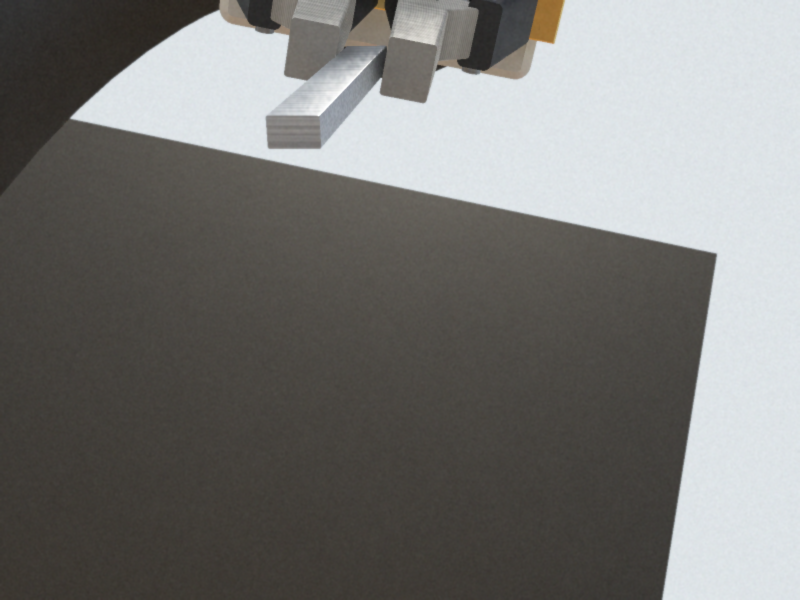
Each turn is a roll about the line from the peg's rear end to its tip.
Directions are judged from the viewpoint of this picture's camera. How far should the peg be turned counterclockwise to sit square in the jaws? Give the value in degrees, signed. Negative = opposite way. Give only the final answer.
-12
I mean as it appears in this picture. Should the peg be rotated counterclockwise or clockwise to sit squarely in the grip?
clockwise
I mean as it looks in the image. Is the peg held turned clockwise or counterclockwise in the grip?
counterclockwise
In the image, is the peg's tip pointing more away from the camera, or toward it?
toward
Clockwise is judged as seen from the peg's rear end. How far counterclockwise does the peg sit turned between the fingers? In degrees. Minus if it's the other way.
-12
